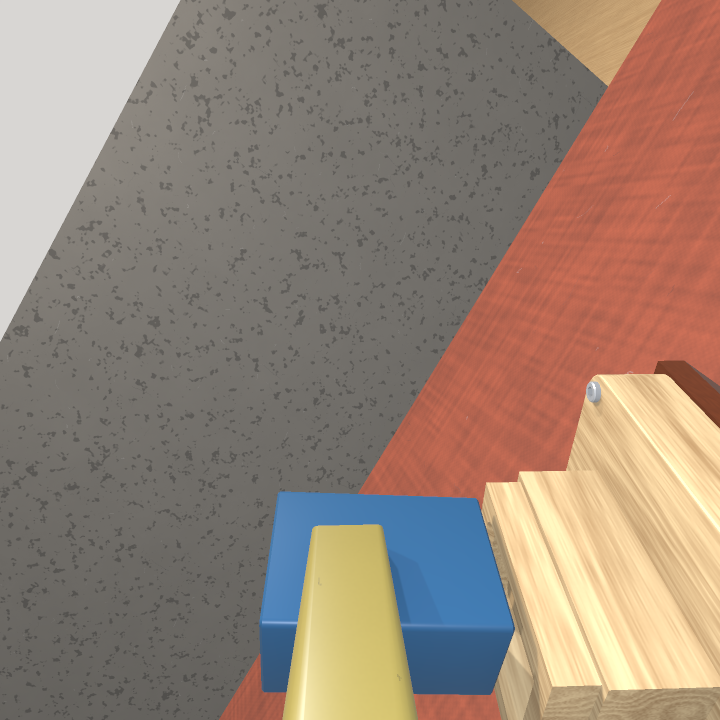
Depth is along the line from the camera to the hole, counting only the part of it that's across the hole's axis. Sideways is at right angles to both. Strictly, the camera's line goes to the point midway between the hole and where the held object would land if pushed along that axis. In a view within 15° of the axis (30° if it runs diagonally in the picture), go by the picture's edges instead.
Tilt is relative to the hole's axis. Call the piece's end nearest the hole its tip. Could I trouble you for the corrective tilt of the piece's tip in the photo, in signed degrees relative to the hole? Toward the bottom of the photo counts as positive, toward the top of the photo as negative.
-2°

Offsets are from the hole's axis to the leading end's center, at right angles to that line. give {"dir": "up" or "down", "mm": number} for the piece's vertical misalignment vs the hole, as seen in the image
{"dir": "up", "mm": 7.6}

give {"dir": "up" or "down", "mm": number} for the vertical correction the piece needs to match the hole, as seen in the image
{"dir": "down", "mm": 7.6}

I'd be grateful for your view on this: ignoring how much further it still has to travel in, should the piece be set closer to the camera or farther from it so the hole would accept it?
farther

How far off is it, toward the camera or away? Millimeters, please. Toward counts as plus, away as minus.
+8.1 mm

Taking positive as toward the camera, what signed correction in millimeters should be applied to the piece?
-8.1 mm

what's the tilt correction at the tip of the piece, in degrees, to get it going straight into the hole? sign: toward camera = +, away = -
+3°
